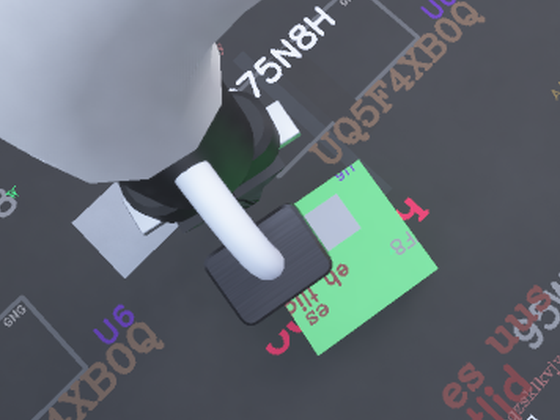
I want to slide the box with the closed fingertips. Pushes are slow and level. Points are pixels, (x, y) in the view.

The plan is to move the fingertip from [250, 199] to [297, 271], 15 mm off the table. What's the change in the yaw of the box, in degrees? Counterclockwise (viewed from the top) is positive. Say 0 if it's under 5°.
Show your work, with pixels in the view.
In the view, it goes mostly down.
The center of mass is at [341, 257].
The push's line passes left of the center of mass.
Pushing down, left of the center of mass, turns it counterclockwise.
Answer: 22
